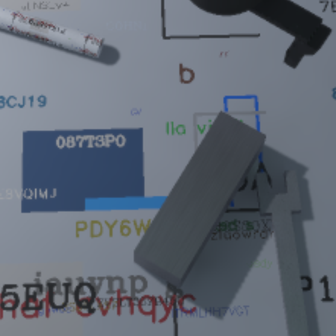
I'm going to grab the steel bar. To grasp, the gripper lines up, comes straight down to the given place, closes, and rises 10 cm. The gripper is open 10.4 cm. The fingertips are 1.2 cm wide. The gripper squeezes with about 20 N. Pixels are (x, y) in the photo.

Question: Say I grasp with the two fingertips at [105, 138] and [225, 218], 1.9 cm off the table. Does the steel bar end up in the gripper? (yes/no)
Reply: yes
